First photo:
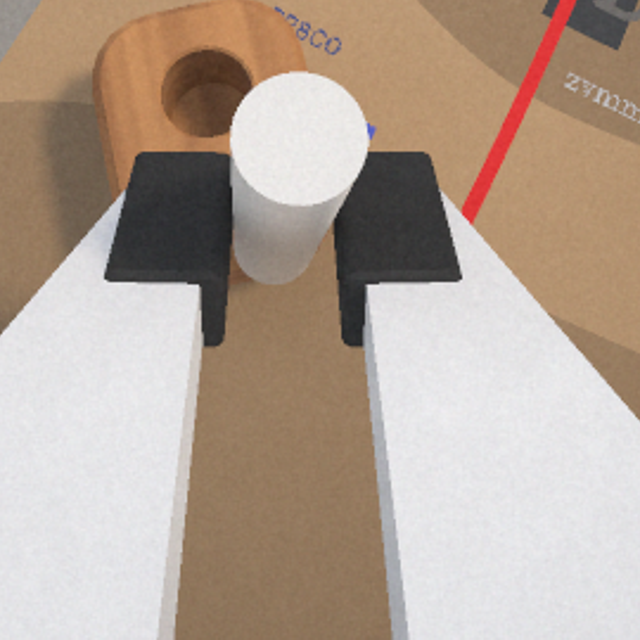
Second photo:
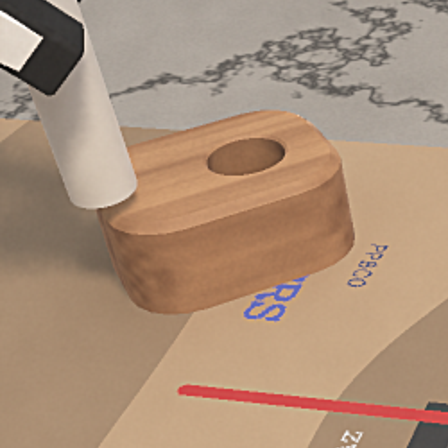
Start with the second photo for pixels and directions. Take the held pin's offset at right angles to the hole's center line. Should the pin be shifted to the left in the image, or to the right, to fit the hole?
It should be shifted to the right.
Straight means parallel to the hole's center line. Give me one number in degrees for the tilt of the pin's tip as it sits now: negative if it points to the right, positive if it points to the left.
-2°
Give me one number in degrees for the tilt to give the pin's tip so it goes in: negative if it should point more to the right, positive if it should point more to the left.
+2°
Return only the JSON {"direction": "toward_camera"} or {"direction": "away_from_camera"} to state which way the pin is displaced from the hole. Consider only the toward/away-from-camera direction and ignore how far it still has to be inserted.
{"direction": "toward_camera"}
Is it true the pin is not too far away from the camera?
Yes
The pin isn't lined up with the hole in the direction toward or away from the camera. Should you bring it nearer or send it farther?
Farther
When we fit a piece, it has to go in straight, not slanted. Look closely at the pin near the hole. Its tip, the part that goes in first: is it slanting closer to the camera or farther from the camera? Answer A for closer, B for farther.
B
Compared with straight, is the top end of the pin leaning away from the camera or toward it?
Toward
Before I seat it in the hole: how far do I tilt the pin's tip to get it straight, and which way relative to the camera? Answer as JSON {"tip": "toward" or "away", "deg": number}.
{"tip": "toward", "deg": 2}
